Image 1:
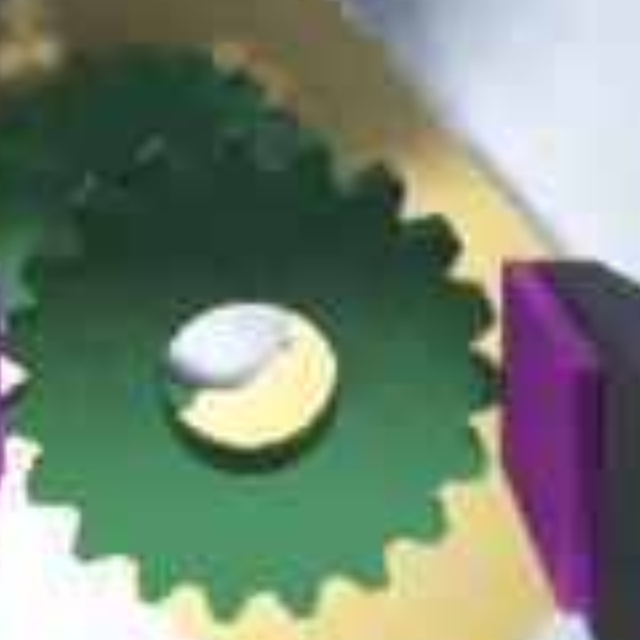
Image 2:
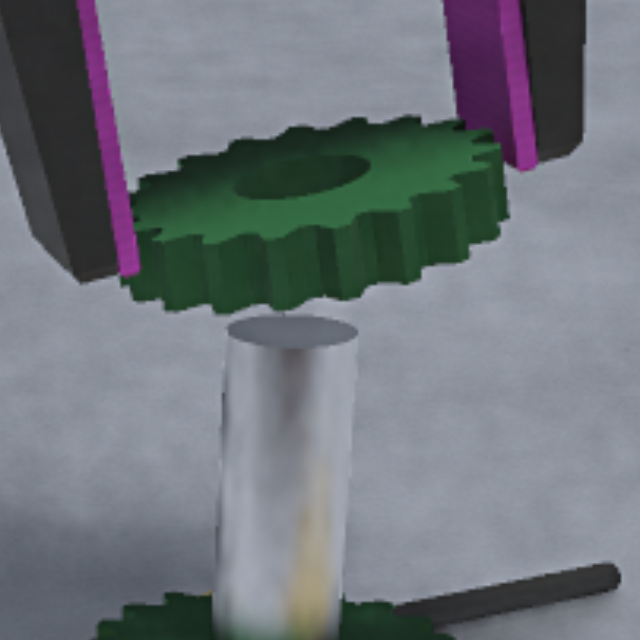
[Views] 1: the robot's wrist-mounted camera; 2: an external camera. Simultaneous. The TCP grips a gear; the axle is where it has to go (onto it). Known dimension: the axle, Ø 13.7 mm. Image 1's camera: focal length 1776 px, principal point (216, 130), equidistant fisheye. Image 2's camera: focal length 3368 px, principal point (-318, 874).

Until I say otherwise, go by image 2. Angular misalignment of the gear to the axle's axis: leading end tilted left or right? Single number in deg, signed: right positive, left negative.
+11
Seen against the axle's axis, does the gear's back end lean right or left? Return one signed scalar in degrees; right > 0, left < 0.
-11
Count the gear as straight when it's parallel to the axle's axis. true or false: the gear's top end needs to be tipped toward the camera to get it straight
false
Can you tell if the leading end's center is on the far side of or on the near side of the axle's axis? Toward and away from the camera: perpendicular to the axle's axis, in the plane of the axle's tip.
Near side
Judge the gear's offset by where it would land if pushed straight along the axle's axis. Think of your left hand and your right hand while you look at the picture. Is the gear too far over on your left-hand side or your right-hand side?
It's too far over on the right-hand side.
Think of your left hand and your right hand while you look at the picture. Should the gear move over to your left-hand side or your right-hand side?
It should move over to the left-hand side.
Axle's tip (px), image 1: (213, 316)
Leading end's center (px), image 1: (249, 363)
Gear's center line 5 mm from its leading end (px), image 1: (249, 381)
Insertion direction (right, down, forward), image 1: [-0.19, -0.14, 0.97]
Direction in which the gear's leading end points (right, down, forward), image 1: [0.01, -0.15, 0.99]
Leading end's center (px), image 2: (312, 246)
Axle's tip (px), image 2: (291, 331)
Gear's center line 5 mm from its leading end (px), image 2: (305, 200)
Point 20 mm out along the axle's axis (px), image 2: (302, 140)
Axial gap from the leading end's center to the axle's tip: 9 mm
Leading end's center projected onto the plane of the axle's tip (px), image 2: (307, 334)
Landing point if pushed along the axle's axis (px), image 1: (226, 334)
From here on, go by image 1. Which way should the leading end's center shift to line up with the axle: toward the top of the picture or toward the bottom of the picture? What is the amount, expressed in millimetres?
2 mm up
